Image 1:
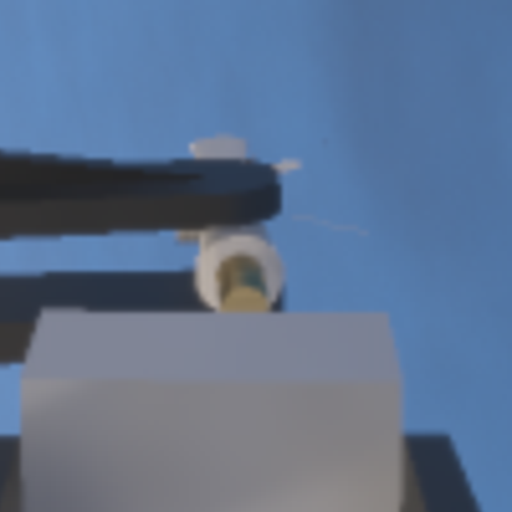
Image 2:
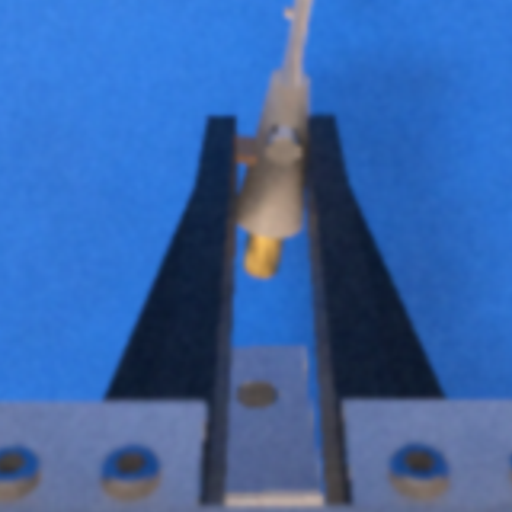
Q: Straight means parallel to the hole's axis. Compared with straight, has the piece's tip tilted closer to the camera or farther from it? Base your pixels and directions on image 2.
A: Farther from the camera.
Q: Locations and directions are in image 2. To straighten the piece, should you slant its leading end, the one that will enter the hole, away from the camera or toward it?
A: toward
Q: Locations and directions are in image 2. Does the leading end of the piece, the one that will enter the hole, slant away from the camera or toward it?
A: away
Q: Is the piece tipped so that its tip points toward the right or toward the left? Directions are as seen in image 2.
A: Its tip points toward the left.
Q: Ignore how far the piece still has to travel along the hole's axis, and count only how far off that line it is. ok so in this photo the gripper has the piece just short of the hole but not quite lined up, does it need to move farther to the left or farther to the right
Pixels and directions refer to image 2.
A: farther to the left
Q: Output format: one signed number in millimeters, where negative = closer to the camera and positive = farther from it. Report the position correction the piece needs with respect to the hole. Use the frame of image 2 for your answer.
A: 1
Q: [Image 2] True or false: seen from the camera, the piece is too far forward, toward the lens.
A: True
